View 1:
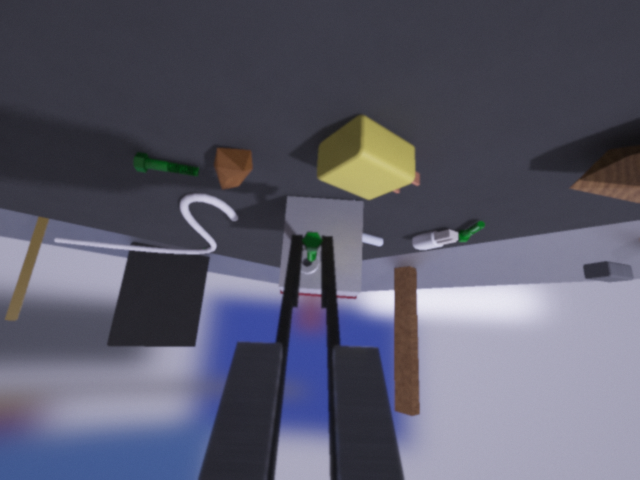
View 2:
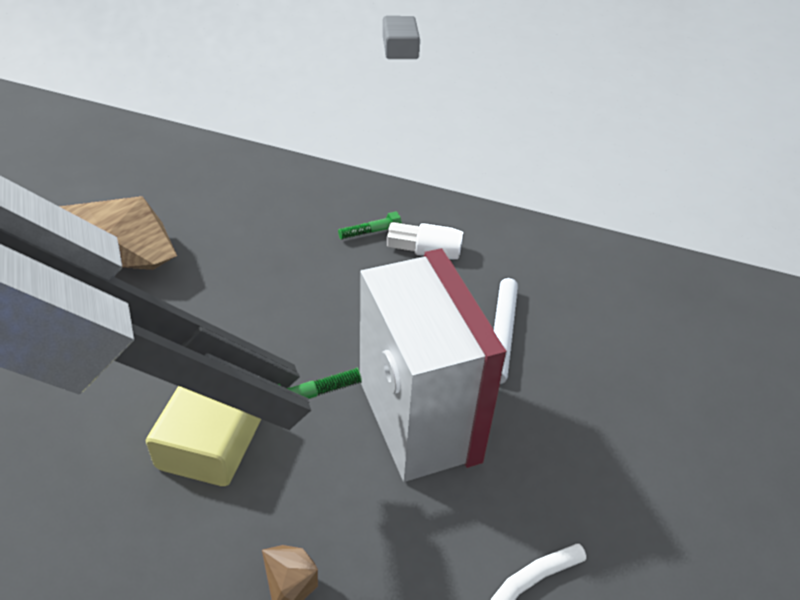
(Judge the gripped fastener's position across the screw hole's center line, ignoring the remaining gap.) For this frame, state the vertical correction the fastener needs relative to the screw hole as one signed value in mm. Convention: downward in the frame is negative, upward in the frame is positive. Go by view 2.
-2 mm
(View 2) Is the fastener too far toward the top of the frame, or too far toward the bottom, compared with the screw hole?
Too far toward the top
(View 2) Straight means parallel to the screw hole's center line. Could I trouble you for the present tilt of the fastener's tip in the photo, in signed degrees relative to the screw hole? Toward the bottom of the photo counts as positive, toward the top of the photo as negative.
-2°
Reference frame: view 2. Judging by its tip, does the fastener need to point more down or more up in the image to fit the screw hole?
down
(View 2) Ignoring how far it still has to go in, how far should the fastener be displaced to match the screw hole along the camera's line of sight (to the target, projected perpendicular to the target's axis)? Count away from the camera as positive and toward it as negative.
-3 mm
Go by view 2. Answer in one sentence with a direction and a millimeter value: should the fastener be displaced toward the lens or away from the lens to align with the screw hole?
It should be displaced 3 mm toward the lens.
